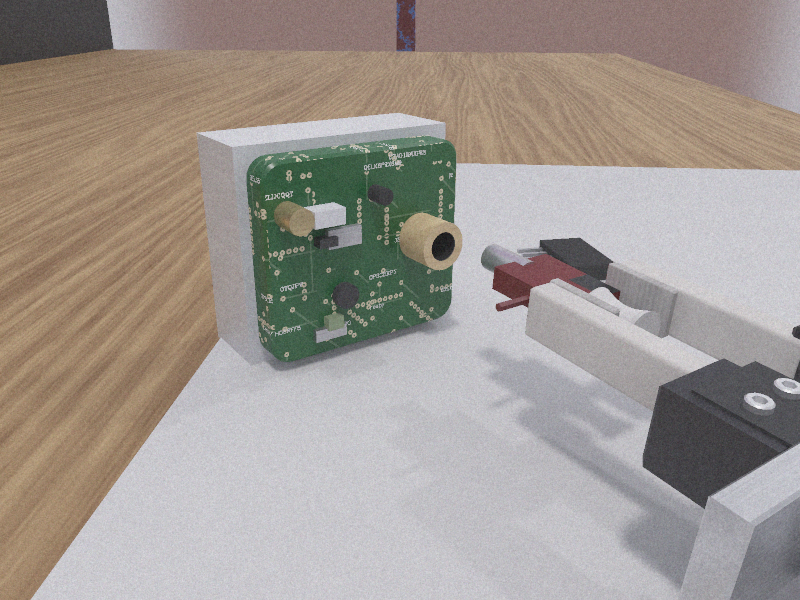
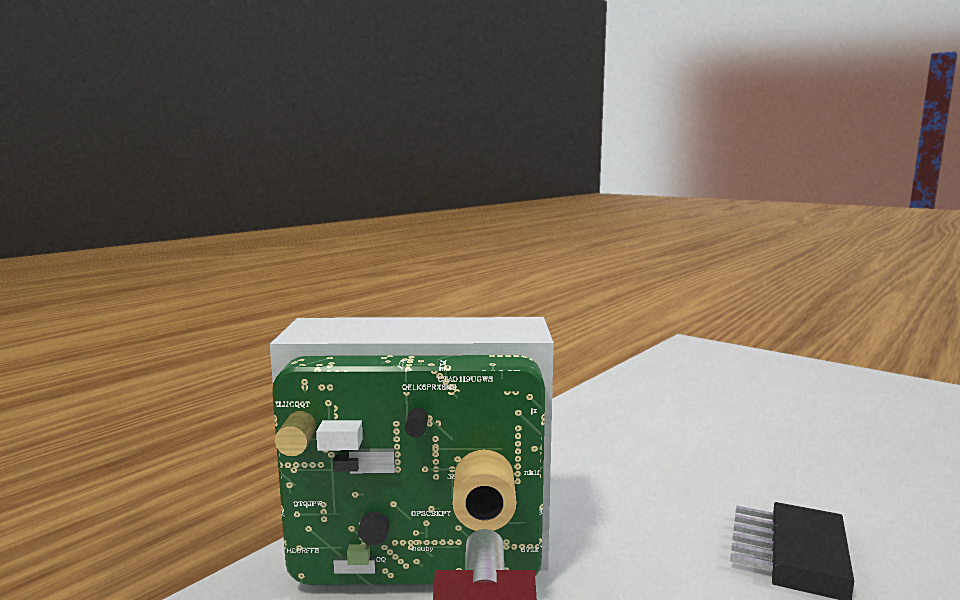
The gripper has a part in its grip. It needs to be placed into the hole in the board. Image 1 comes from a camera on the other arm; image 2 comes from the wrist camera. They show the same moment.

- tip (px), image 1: (490, 256)
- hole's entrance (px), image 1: (443, 246)
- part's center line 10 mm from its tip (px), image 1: (517, 270)
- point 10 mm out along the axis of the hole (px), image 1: (466, 256)
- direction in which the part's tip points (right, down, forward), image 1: [-0.56, -0.39, 0.73]
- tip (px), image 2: (484, 544)
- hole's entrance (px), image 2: (484, 503)
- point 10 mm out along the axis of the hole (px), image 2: (484, 529)
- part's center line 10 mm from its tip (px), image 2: (484, 581)
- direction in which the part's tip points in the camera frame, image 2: [0.00, -0.29, 0.96]
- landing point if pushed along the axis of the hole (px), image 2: (483, 491)
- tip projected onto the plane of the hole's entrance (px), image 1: (443, 236)
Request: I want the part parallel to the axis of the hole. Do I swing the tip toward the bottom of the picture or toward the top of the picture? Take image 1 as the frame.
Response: down
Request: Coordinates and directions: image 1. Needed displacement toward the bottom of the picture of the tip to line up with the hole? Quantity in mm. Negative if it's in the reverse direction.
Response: 2.5
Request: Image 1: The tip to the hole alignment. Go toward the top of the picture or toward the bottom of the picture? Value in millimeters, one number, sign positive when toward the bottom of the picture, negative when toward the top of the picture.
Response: 2.5
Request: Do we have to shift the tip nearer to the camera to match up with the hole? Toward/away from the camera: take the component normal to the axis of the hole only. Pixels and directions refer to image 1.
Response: no
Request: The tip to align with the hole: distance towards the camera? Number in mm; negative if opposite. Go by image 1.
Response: -1.4
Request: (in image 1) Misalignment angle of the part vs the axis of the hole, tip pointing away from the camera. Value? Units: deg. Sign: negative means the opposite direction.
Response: -1
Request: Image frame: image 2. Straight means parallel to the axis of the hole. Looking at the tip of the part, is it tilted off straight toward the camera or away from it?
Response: Toward
